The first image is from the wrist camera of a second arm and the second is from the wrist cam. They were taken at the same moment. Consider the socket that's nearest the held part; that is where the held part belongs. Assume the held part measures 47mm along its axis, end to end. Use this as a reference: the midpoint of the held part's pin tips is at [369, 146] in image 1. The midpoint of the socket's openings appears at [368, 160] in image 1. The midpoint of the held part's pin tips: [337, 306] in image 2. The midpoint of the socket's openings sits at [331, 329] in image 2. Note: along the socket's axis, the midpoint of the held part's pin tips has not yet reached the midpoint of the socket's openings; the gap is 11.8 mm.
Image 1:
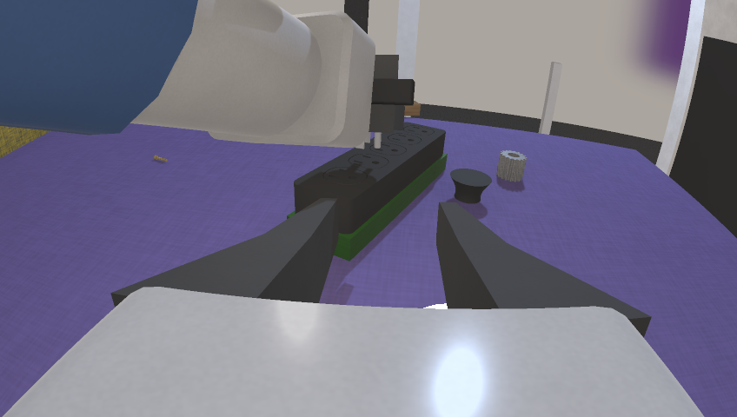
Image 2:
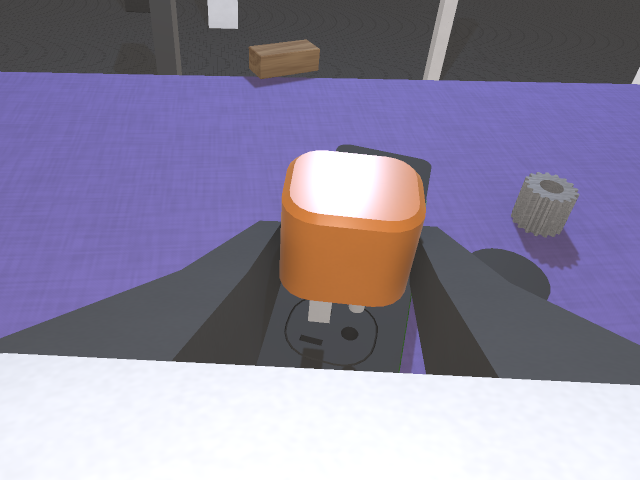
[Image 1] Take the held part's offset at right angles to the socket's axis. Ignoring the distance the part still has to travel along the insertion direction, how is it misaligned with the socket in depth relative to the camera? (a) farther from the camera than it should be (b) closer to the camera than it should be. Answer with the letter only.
b
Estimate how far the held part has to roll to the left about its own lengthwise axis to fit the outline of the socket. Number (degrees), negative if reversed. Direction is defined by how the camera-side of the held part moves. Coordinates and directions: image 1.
10
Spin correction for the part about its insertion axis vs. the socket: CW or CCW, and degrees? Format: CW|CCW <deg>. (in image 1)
CW 10
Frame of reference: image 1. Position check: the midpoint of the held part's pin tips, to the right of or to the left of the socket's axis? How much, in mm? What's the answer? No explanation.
0 mm
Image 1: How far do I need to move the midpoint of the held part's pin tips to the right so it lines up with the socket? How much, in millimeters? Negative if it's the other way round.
0
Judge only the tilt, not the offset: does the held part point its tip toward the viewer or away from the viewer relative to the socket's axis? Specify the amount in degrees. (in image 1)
2 degrees away
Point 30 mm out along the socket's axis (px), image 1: [370, 122]
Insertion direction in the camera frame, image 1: [-0.05, 0.87, 0.48]
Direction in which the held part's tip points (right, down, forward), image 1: [-0.03, 0.85, 0.52]
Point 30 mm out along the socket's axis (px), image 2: [342, 259]
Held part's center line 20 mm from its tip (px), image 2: [343, 259]
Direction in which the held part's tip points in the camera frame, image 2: [-0.07, 0.73, 0.67]
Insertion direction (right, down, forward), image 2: [-0.09, 0.76, 0.64]
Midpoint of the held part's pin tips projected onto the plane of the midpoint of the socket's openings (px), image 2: [333, 331]
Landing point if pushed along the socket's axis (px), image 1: [368, 161]
